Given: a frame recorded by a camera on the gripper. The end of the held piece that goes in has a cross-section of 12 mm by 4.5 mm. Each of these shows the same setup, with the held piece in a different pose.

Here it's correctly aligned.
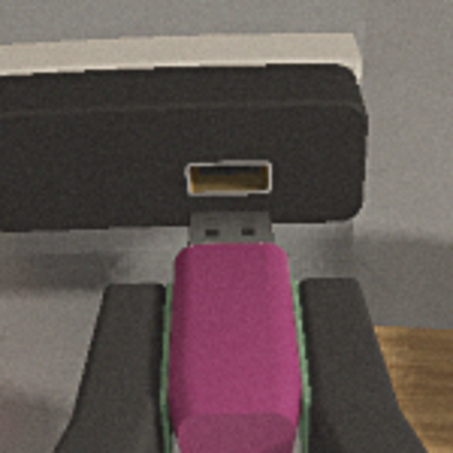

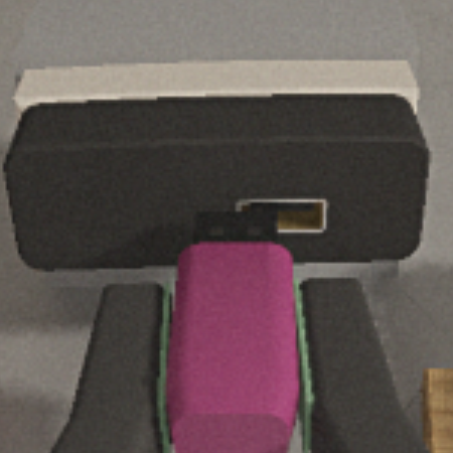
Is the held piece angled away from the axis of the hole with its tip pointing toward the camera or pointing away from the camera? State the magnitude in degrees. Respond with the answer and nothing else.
0.0 deg
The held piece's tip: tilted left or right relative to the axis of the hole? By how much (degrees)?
Right, 2.1 deg
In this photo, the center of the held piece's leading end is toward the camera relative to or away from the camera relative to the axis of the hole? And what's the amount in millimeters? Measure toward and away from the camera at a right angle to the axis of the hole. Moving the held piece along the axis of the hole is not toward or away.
Toward, 0.7 mm

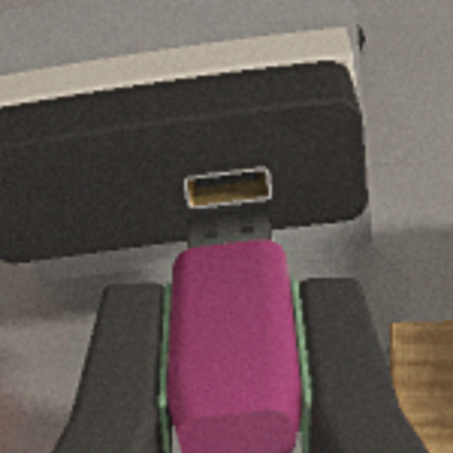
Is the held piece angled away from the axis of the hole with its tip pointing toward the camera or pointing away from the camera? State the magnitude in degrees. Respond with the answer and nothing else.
0.0 deg
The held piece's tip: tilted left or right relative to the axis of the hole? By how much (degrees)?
Left, 0.2 deg
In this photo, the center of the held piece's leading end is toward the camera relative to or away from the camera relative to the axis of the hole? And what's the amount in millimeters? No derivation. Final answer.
Toward, 0.1 mm

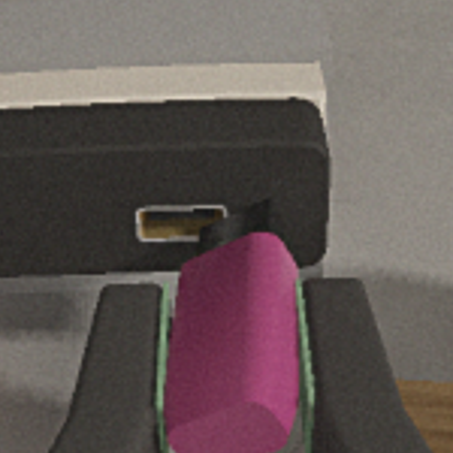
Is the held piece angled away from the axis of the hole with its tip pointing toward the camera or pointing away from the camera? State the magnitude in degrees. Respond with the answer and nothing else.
Away, 0.2 deg
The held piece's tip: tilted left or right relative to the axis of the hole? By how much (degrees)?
Right, 3.5 deg

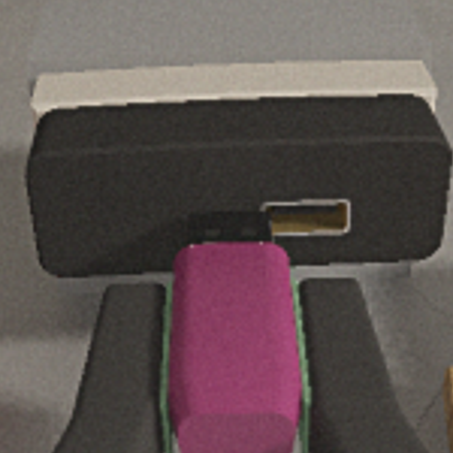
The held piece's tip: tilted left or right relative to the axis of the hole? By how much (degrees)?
Right, 2.1 deg
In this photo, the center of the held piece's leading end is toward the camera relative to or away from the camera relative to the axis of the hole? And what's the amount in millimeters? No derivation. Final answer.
Toward, 1.7 mm

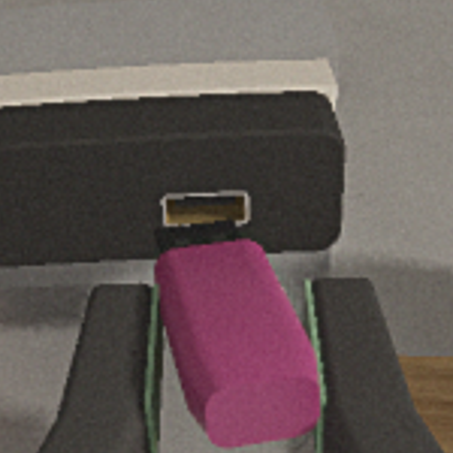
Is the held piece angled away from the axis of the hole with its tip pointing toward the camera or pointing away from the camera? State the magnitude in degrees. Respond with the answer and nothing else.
Away, 5.7 deg
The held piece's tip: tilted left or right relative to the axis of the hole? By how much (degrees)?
Left, 9.1 deg
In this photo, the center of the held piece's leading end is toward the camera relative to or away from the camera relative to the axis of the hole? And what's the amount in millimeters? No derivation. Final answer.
Toward, 0.8 mm

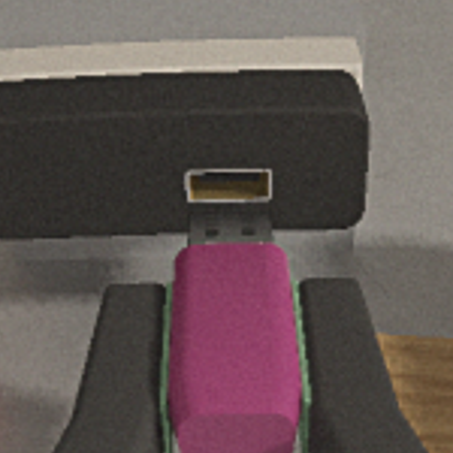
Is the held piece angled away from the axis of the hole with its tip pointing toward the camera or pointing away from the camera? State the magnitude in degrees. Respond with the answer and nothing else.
Toward, 0.1 deg
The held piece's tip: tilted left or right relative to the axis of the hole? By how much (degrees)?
0.0 deg
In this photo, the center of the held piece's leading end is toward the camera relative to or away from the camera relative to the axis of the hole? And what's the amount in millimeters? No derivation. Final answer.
0.0 mm

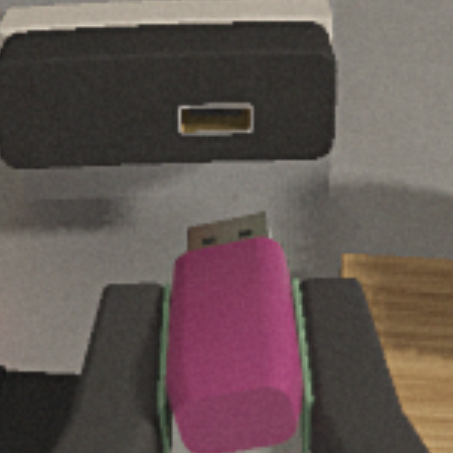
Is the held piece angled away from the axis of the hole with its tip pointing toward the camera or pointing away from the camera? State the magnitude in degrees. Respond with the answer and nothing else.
Away, 5.1 deg
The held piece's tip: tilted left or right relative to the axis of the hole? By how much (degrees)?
0.0 deg
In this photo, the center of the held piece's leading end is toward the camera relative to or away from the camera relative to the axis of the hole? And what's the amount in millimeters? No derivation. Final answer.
Toward, 0.3 mm
